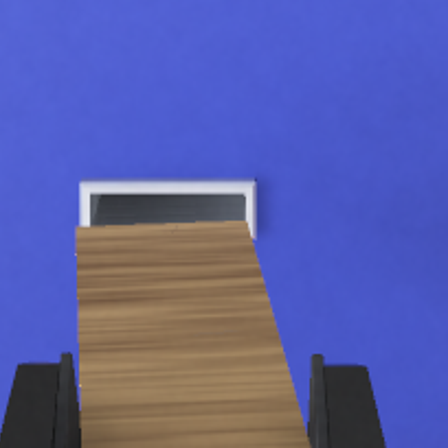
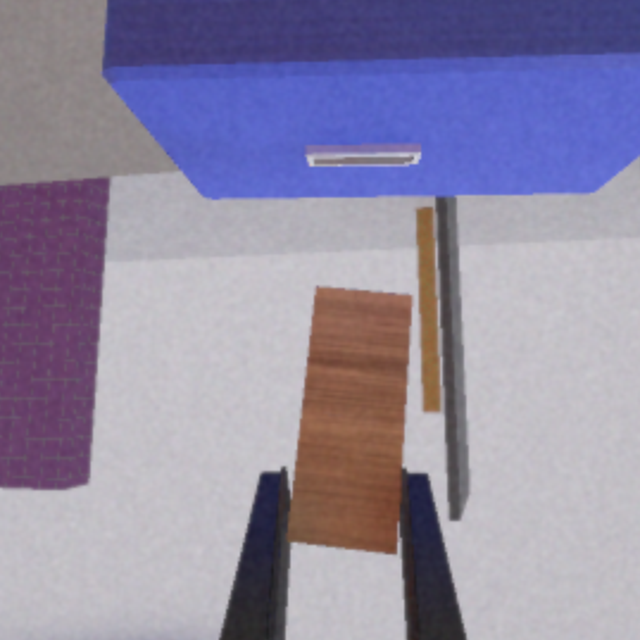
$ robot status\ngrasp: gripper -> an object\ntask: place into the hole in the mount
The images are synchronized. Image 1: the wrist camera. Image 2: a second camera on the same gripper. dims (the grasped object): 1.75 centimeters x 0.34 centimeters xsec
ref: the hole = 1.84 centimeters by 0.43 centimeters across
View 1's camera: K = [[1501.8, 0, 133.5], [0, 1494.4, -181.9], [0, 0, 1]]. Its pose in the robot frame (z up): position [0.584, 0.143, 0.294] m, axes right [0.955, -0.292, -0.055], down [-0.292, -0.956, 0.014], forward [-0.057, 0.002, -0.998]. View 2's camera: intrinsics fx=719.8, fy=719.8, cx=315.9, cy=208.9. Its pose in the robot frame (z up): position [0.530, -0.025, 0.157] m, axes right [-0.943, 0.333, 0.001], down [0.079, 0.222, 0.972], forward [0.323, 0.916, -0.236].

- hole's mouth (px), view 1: (167, 211)
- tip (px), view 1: (161, 238)
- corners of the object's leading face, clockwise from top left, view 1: (75, 225), (246, 219), (246, 250), (76, 257)
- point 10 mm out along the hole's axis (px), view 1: (164, 236)
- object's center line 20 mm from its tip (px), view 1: (176, 339)
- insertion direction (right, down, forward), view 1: [0.06, -0.01, 1.00]
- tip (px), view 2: (363, 292)
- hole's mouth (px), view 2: (363, 160)
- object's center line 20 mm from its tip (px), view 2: (354, 405)
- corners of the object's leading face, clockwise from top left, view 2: (315, 285), (412, 294), (411, 299), (316, 290)
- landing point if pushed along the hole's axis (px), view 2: (361, 166)
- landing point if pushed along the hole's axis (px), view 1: (169, 179)
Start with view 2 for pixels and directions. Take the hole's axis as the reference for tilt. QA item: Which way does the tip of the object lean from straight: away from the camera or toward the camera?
The tip leans 9° away from the camera.
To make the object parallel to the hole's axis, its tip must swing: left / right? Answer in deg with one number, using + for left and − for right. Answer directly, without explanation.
6
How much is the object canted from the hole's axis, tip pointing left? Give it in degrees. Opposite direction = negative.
-6
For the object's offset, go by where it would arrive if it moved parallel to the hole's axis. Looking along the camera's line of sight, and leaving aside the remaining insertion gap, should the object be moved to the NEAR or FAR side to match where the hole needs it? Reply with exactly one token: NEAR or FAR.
NEAR
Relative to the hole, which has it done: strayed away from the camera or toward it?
away
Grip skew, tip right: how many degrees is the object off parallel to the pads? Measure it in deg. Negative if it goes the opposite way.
6
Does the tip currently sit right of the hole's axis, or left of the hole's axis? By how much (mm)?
0 mm
